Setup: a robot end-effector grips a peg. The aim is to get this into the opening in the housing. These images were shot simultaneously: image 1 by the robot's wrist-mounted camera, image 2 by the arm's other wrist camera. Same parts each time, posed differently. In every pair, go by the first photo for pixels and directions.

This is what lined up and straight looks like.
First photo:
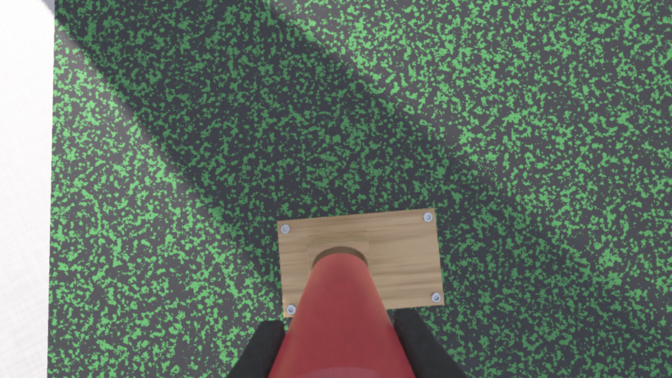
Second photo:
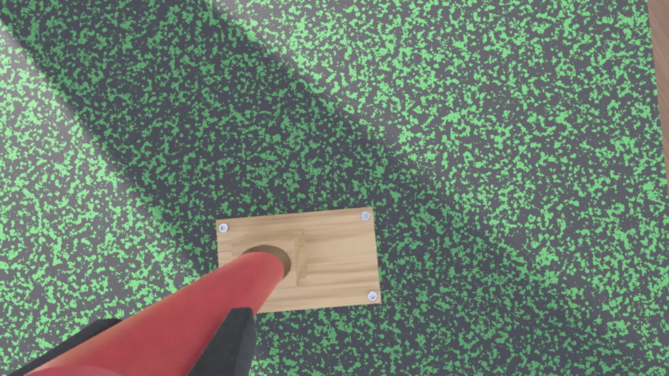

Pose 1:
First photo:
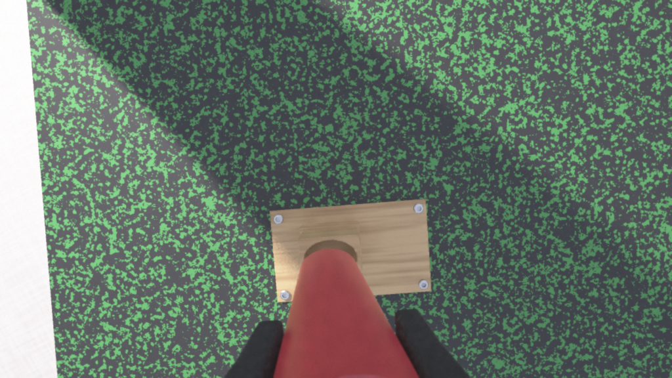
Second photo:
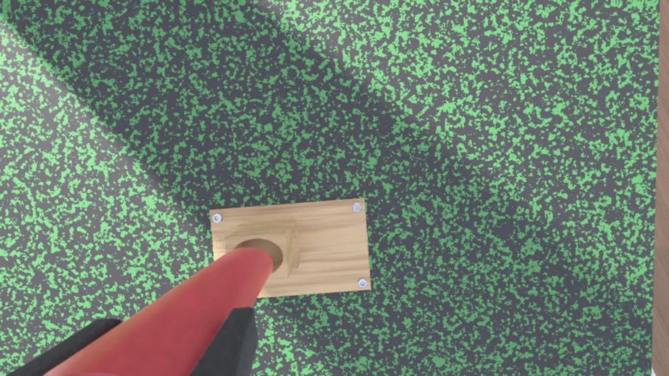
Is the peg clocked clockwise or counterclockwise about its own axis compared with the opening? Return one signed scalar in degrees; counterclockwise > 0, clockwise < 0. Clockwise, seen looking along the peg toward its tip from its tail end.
0

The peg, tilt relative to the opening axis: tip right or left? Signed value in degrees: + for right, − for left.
-4
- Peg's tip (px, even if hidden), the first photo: [328, 268]

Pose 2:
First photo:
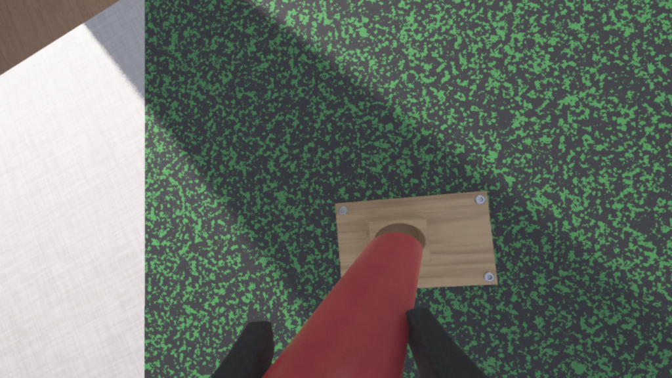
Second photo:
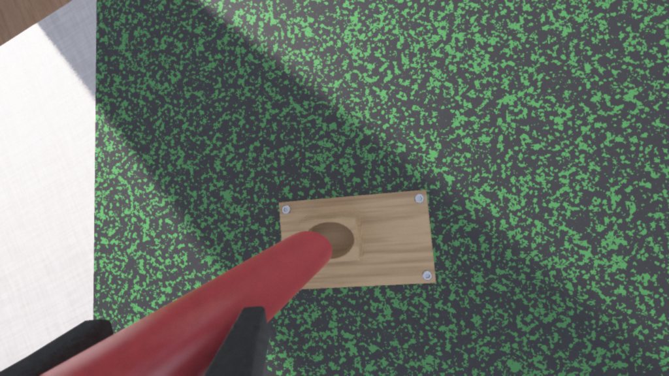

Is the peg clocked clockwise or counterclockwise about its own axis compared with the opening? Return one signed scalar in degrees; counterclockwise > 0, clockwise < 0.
11

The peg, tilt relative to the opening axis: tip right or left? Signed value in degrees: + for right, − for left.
14
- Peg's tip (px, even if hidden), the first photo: [393, 251]

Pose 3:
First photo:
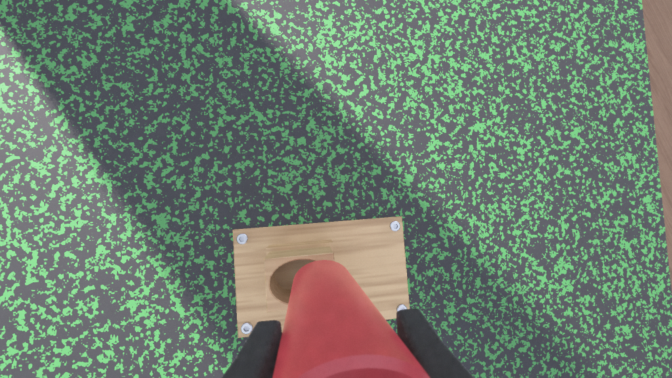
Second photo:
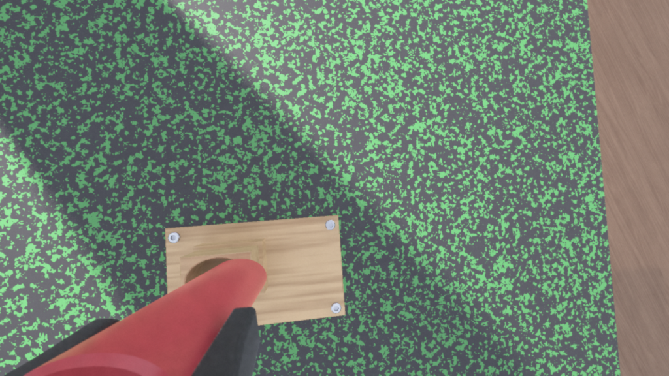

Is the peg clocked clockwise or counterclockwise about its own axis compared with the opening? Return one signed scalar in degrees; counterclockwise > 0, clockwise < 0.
1

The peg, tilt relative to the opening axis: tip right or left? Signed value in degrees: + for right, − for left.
0
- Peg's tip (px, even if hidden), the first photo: [321, 279]

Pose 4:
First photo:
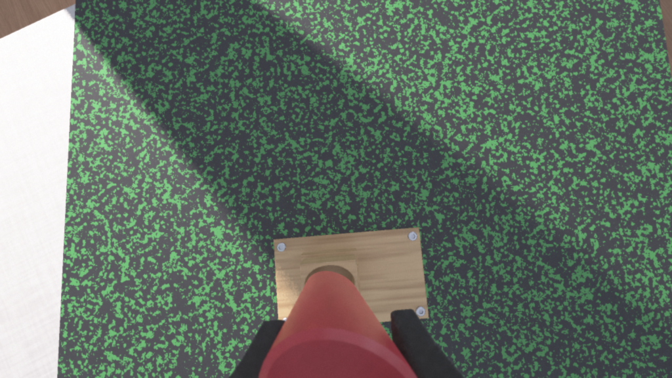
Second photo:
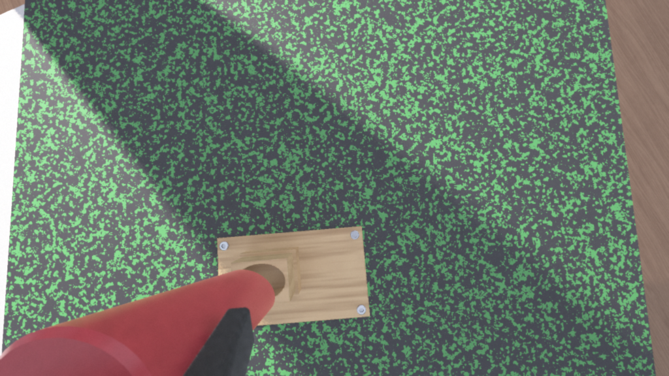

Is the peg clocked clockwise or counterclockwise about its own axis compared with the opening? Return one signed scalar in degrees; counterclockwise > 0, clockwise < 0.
-30

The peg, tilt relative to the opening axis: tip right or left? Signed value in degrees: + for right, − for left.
-3
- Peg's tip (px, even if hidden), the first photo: [332, 293]
